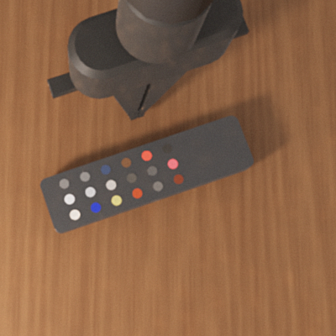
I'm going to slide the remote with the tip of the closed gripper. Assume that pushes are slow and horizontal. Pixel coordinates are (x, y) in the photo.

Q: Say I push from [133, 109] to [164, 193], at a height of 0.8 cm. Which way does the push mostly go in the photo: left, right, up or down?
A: down

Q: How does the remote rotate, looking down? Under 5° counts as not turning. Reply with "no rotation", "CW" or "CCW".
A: CW
